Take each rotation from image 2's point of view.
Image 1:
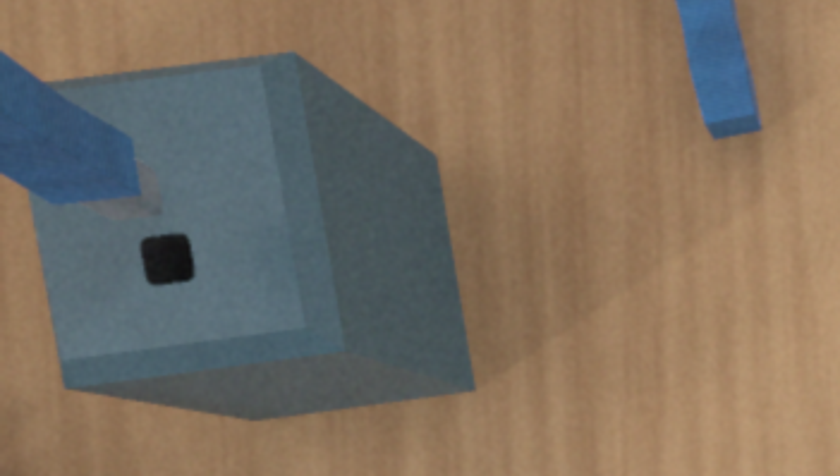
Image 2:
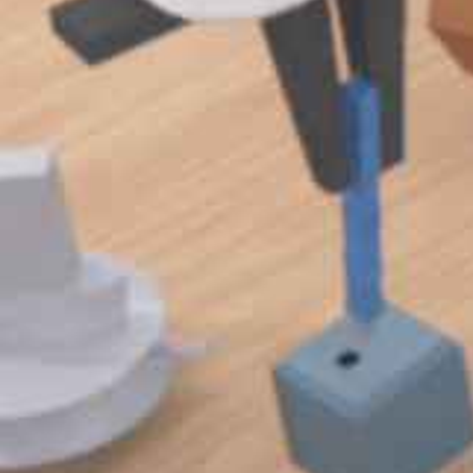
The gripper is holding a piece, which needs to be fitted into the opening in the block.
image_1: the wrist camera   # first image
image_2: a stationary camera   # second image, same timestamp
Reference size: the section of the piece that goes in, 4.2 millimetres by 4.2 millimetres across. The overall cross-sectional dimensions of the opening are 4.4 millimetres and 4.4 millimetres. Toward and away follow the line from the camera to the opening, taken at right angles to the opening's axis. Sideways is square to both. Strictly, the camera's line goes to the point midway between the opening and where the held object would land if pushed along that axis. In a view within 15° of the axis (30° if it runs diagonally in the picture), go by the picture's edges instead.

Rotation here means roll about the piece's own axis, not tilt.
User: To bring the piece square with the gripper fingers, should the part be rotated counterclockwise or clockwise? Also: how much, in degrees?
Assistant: Clockwise, 12.1 degrees
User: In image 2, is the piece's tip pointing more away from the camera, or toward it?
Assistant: Away
